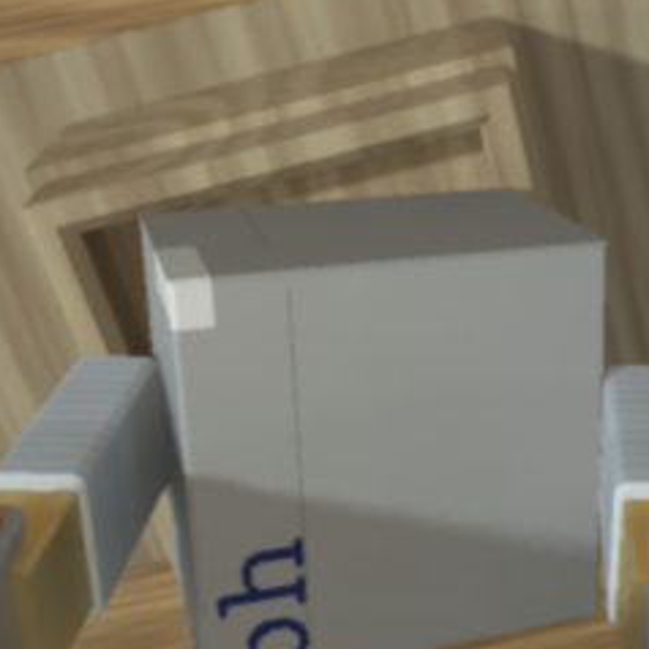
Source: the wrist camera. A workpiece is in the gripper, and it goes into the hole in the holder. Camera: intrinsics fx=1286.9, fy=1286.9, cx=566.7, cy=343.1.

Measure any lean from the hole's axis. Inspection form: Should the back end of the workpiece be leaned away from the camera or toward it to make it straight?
The back end should be leaned 5.1° away from the camera.

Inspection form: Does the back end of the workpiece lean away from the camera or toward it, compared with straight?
The back end leans 5.1° toward the camera.

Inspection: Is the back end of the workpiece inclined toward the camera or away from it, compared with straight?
The back end is inclined 5.1° toward the camera.

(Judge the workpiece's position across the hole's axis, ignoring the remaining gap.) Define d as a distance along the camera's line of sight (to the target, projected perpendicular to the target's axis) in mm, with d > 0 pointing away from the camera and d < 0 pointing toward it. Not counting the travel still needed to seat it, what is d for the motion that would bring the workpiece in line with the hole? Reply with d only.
3

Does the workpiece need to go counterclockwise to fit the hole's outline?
Yes

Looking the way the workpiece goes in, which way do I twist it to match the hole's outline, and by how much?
Counterclockwise, 14.4°

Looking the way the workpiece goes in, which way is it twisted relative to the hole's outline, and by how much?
Clockwise, 14.4°

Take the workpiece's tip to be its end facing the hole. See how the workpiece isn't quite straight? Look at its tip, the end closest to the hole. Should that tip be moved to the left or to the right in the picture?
Right

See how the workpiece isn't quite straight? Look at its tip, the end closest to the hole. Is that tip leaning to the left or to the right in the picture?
Left
